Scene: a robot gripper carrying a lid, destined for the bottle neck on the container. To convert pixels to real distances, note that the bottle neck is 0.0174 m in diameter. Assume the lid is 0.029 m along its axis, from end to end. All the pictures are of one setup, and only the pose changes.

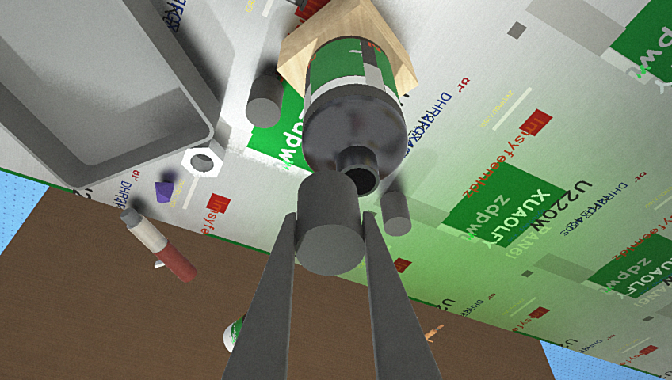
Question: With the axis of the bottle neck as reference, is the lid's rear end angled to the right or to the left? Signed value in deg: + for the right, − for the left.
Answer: 2
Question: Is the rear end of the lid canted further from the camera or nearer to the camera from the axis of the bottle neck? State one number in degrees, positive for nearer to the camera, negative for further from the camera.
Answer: 5
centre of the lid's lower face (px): [327, 194]
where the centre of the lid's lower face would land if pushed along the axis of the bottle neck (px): [327, 164]

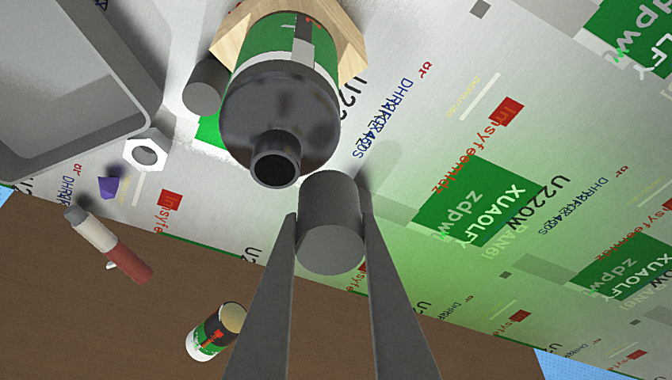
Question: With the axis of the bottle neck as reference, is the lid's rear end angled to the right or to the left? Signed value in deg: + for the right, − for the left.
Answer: 0
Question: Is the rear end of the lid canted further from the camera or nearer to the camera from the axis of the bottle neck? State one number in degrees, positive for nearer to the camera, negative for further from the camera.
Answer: 5
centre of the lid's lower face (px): [328, 193]
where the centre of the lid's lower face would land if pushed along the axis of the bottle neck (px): [328, 189]

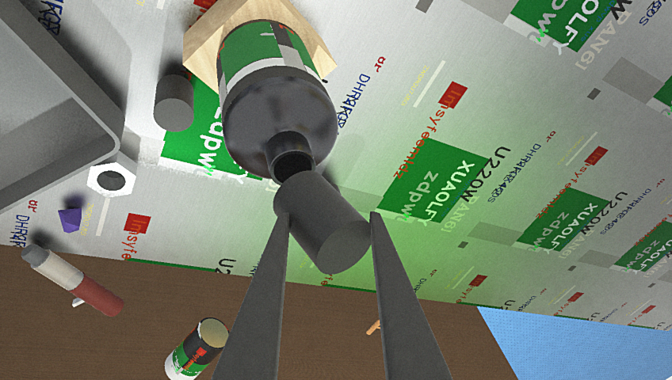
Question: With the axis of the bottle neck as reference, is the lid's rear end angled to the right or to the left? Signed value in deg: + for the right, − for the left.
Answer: 19
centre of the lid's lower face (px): [299, 195]
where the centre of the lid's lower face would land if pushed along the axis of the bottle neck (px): [293, 174]

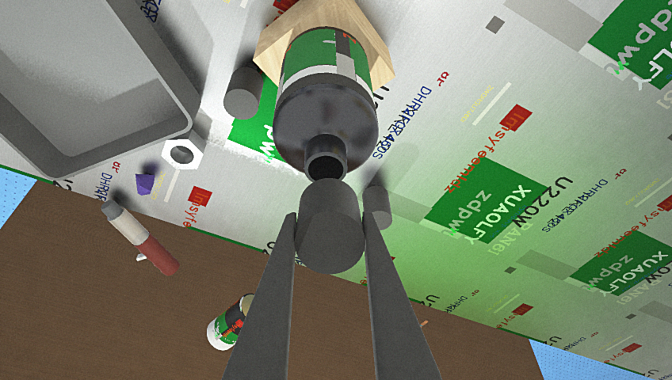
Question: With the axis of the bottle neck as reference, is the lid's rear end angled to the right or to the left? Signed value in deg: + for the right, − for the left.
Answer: 0
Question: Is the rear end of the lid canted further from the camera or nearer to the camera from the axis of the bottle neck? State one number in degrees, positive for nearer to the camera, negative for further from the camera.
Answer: 20
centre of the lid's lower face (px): [328, 205]
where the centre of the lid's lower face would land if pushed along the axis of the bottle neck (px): [328, 166]

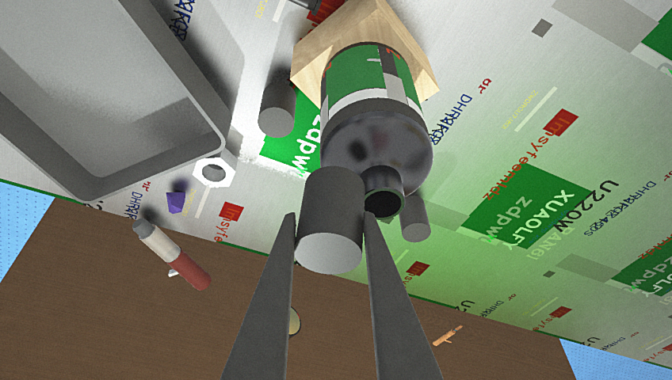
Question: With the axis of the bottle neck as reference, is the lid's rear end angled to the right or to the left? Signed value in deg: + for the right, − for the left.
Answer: -6
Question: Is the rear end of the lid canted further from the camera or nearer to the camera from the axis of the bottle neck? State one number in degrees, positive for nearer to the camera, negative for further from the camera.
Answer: -2
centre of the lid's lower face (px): [335, 187]
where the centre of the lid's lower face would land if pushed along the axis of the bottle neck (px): [334, 182]

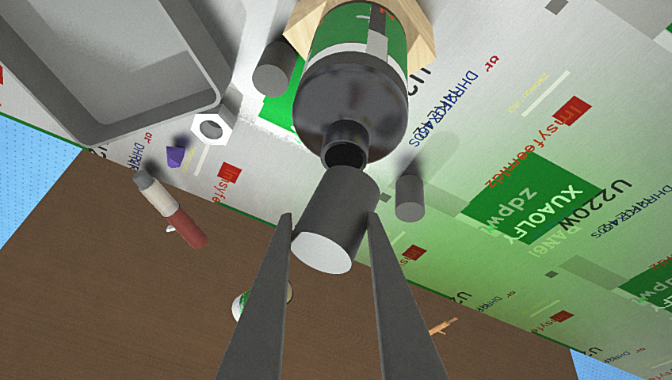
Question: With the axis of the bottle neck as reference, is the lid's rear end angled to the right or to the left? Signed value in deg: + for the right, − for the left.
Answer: -15
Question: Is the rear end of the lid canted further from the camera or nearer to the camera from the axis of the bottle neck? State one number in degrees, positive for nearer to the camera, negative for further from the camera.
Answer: -7
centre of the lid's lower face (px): [351, 186]
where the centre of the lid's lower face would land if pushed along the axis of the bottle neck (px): [354, 165]

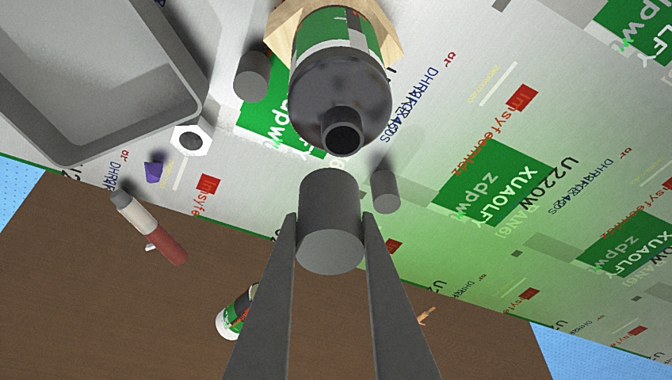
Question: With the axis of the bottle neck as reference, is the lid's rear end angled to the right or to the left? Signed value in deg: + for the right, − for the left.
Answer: -1
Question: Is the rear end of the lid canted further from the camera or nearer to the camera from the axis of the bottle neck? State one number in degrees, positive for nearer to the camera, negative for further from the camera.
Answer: 0
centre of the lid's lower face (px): [329, 190]
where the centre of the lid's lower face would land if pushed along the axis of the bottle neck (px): [327, 142]

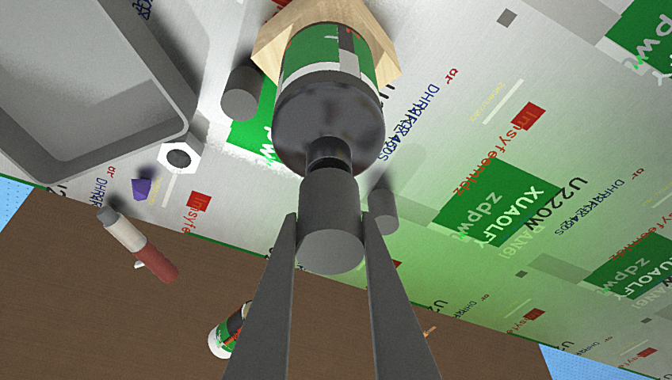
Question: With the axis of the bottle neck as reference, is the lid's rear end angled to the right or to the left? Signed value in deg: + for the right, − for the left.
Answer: 0
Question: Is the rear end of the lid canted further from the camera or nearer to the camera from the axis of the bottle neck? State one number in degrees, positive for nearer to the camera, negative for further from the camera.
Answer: 0
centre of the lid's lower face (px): [329, 190]
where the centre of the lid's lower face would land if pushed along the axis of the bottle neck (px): [328, 175]
